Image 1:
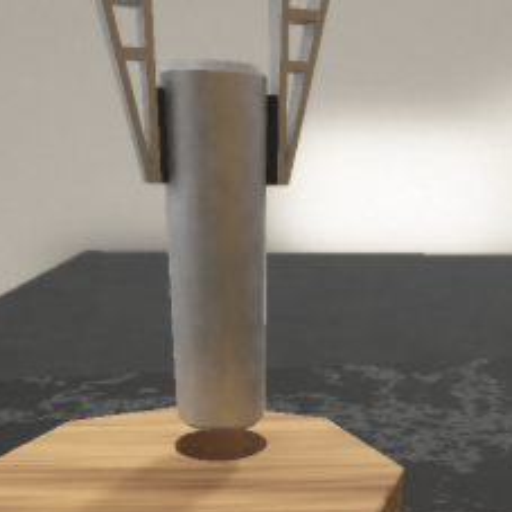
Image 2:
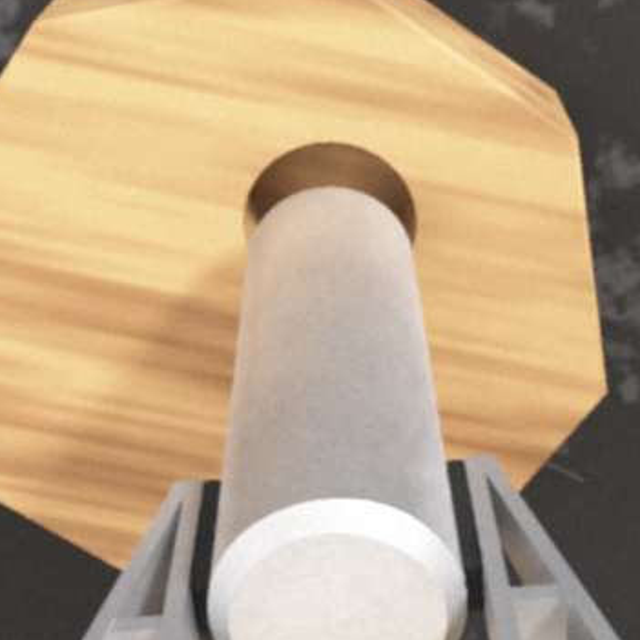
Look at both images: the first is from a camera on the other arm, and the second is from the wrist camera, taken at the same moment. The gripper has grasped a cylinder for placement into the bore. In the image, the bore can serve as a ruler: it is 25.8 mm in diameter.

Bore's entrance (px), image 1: (220, 443)
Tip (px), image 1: (221, 419)
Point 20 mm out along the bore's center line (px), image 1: (217, 372)
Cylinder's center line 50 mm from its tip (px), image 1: (216, 218)
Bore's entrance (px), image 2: (329, 224)
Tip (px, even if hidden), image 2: (329, 258)
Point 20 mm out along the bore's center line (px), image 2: (327, 280)
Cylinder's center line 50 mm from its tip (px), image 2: (333, 442)
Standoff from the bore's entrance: 7.6 mm
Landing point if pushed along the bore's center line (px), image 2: (330, 238)
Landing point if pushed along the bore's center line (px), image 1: (222, 446)
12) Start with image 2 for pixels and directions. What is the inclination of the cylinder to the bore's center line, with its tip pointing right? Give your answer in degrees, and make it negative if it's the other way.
-1
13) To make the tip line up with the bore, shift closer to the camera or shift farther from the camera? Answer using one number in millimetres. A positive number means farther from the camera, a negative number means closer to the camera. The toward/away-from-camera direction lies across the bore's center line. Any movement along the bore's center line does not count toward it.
-2.2
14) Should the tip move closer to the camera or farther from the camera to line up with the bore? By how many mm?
Closer, 2.2 mm
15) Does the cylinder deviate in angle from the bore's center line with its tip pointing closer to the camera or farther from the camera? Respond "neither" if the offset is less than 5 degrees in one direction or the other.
neither
